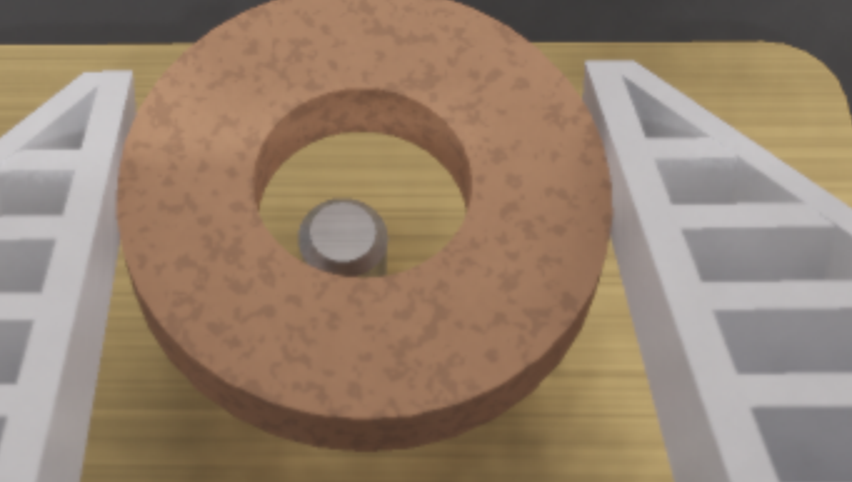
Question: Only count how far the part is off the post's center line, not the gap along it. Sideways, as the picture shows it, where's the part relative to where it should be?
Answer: Too far right
